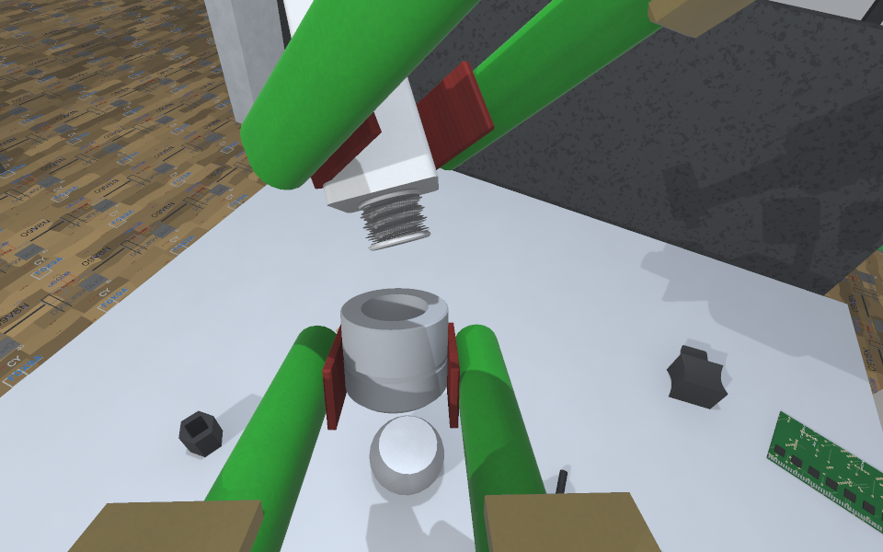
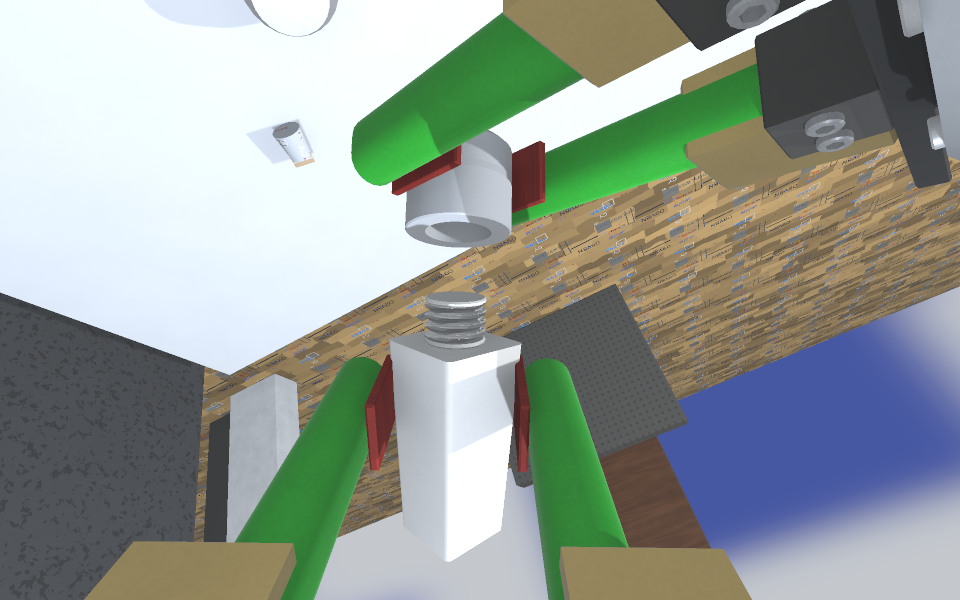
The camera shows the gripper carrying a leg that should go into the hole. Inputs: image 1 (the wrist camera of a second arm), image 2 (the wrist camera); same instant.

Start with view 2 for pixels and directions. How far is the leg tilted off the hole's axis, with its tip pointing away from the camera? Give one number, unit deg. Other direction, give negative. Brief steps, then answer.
If it were straight, the leg would be seen about 79° from end-on
It's seen about 101° from end-on
Its back end leans 101 - 79 = 22° away from the camera, so its tip points towards the camera
=> -22
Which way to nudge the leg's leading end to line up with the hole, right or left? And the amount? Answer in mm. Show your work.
Tip at (455, 296), hole at (458, 232)
Gap along the axis ≈ 17.6 mm
Pushed straight in, it lands at (457, 229)
Its miss has a component of 0.6 px left
Scale that way ≈ 3.85 px/mm
Offset = 0.6 / 3.85 = 0.2 mm
=> Right, 0.2 mm
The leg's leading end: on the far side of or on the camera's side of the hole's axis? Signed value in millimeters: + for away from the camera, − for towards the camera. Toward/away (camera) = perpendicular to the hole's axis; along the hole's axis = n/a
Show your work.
View 2: tip at (455, 296), hole at (458, 232)
View 1: tip at (400, 243), hole at (394, 306)
Let g be the gap along the axis, d the offset away from view 2's camera, and s the offset to the right in view 2
s ≈ -0.2 mm
In view 2 it looks 15.8 mm out along the axis: 0.95 g + 0.31 d = 15.8
In view 1 it looks 1.8 mm across the axis (right is positive): -0.59 d - 0.8 s = 1.8
Solving: g = 17.5 mm, d = -2.8 mm
=> -2.8
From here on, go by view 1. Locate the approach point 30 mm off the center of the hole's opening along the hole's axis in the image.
(391, 190)
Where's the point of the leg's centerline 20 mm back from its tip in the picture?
(379, 162)
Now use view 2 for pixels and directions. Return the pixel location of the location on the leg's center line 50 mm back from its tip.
(453, 478)
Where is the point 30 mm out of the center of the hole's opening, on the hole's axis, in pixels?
(455, 347)
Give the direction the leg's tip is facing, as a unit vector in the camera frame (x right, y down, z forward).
[0.03, -0.98, -0.19]
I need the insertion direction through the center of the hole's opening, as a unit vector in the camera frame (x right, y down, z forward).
[0.02, -0.98, 0.18]
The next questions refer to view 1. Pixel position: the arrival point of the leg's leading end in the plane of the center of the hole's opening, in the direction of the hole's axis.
(402, 309)
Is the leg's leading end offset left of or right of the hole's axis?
Right
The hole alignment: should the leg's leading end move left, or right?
Left
